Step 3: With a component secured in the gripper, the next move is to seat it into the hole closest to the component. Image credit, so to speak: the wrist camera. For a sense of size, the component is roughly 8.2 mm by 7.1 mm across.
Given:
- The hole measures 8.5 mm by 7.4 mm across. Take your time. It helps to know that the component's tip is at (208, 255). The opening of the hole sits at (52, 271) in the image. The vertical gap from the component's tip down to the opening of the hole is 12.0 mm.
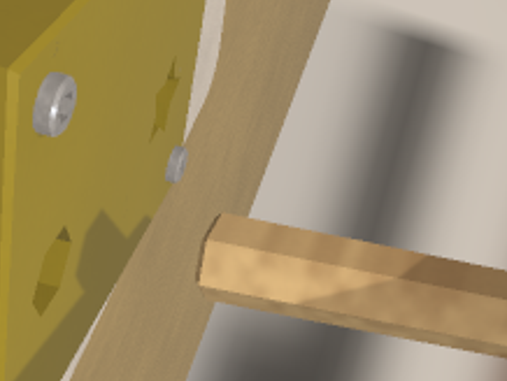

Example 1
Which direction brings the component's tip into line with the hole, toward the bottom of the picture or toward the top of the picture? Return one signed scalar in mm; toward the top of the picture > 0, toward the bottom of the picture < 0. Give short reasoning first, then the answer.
Leading end at (208, 255), hole at (52, 271)
Gap along the axis ≈ 12.0 mm
Pushed straight in, it lands at (68, 218)
Its miss has a component of 54.9 px toward the top of the picture
Scale that way ≈ 11.58 px/mm
Offset = 54.9 / 11.58 = 4.7 mm
Answer: -4.7
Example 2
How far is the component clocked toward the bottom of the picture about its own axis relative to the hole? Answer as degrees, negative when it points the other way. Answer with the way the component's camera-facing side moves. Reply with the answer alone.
2
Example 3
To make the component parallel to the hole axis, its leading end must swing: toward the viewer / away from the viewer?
Toward
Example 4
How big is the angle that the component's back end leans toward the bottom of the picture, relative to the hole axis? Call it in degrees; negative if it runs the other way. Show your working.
Leading end at (208, 255)
20 mm back along its center line: (428, 299)
If it were straight, that would be at (424, 311)
The difference has a component of 11.8 px toward the top of the picture
At about 10.77 px/mm, that's 11.8 / 10.77 = 1.1 mm
Its back end leans asin(1.1 / 20) = 3° that way, so its leading end points toward the bottom of the picture
Answer: -3
